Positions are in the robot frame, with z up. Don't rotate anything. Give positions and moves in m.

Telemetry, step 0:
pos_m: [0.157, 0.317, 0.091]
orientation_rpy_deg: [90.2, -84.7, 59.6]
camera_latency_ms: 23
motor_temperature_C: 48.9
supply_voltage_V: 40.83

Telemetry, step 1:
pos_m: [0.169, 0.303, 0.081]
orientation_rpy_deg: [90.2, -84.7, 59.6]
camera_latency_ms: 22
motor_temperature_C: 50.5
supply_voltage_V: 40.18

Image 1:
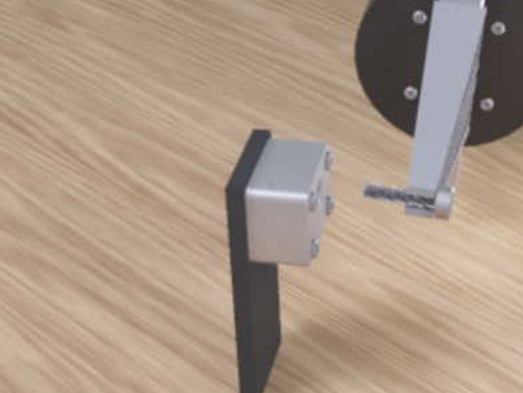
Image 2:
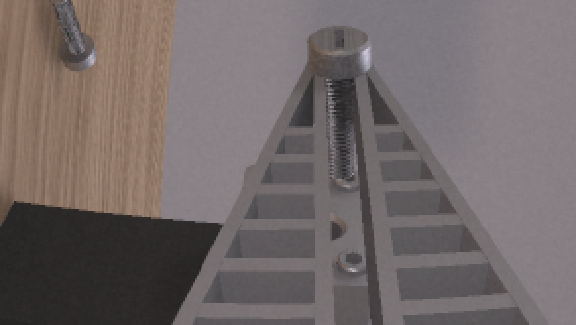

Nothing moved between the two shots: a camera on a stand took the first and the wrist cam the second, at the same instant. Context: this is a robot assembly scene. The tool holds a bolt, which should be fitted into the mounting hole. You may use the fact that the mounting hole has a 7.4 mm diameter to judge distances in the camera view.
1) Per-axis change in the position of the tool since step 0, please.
[0.012, -0.014, -0.010]
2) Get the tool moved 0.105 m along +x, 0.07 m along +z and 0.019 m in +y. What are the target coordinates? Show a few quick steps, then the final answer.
Now at [0.169, 0.303, 0.081]
Move by [0.105, 0.019, 0.070]
x: 0.169 + 0.105 = 0.274
y: 0.303 + 0.019 = 0.322
z: 0.081 + 0.070 = 0.151
Final answer: [0.274, 0.322, 0.151]
